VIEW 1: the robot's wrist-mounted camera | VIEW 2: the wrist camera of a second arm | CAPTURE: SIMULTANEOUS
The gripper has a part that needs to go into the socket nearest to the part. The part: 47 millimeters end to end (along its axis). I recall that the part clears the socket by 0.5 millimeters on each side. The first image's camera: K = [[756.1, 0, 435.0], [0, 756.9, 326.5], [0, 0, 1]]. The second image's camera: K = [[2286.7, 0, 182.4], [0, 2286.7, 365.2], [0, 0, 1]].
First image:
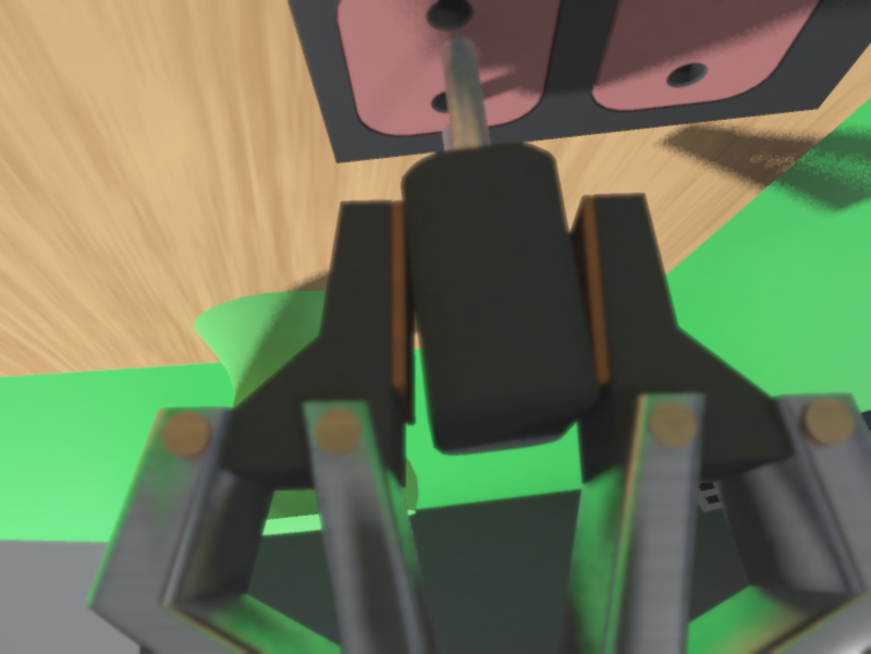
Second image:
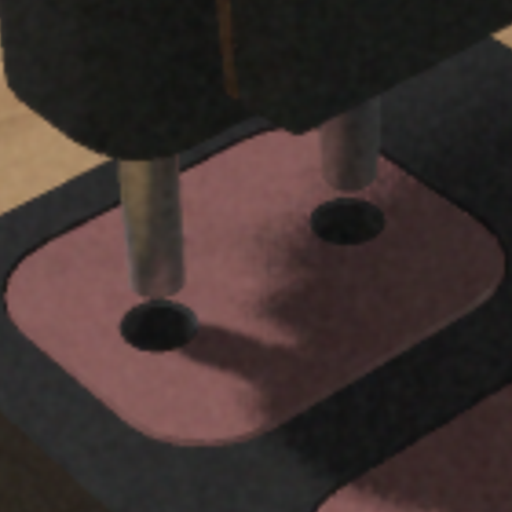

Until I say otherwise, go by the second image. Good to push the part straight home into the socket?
Yes. It's lined up and straight, so guide it straight in.
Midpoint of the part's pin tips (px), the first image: (456, 90)
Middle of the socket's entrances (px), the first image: (450, 62)
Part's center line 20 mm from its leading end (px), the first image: (476, 223)
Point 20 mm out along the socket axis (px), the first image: (468, 191)
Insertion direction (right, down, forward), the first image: [-0.11, -0.95, 0.30]
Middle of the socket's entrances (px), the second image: (255, 272)
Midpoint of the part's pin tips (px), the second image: (255, 230)
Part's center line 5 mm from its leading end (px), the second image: (253, 179)
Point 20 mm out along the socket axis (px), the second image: (248, 59)
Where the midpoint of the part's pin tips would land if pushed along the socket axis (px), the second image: (257, 275)
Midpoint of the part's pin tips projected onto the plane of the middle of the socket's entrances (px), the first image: (452, 62)
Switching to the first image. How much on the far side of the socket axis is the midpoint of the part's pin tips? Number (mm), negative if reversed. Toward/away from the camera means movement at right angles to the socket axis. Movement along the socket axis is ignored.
0.1
